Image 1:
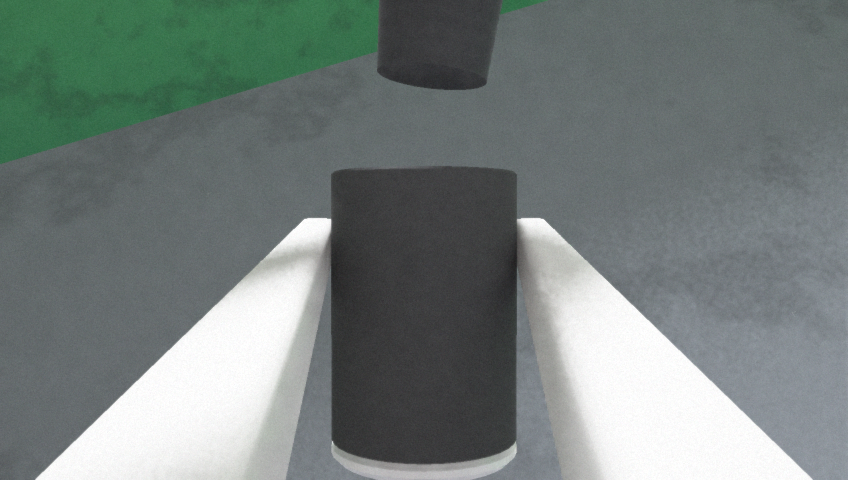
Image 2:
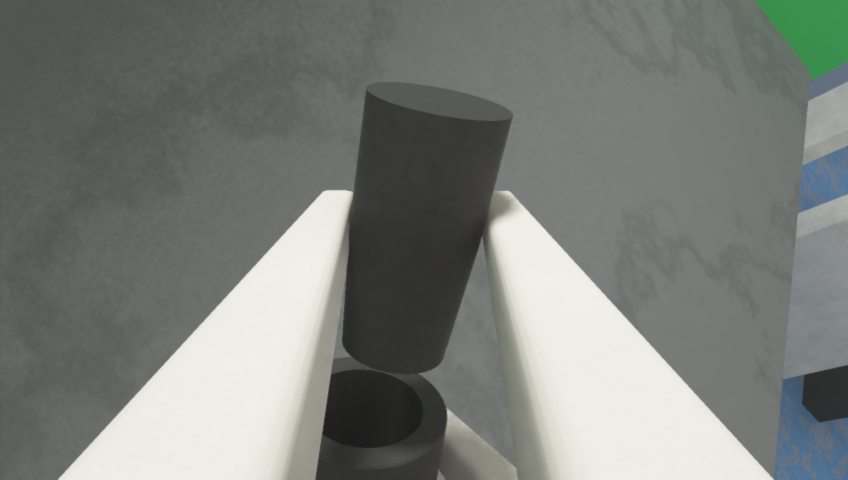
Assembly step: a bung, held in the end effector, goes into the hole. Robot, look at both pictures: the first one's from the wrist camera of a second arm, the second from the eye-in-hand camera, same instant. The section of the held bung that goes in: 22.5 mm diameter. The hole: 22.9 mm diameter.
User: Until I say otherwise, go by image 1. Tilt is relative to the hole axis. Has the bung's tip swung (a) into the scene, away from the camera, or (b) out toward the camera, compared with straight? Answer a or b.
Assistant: b

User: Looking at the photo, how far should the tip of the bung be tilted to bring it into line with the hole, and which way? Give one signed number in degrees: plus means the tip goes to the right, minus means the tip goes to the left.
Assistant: 6°

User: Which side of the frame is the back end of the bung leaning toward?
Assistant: Right

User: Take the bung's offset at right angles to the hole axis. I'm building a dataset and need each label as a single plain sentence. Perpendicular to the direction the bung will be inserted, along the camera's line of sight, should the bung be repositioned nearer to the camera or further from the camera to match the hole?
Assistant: It should be repositioned further from the camera.

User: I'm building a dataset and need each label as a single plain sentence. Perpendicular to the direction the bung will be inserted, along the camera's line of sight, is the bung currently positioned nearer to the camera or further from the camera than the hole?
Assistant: It is positioned nearer to the camera.

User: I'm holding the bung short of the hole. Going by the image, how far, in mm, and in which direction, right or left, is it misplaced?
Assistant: 1.4 mm, right

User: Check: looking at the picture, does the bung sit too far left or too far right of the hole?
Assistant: Too far right
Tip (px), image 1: (431, 77)
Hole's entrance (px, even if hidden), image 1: (423, 173)
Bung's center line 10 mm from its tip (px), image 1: (438, 18)
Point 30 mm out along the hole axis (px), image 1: (423, 1)
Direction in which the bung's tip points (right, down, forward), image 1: [-0.11, 0.99, -0.01]
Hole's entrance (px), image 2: (364, 406)
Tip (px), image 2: (393, 345)
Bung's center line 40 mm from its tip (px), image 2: (433, 132)
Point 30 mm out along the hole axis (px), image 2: (379, 271)
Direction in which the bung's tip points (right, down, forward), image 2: [-0.18, 0.92, 0.36]
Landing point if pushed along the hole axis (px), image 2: (384, 414)
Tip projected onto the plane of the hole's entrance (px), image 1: (431, 171)

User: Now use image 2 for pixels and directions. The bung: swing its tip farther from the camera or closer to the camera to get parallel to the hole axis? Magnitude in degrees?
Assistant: Farther, 6°

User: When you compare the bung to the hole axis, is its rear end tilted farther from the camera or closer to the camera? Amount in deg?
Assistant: Farther, 6°

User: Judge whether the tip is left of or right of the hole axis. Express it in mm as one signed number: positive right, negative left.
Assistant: +4.0

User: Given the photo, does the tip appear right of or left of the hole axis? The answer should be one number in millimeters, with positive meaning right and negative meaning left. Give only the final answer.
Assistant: +4.0
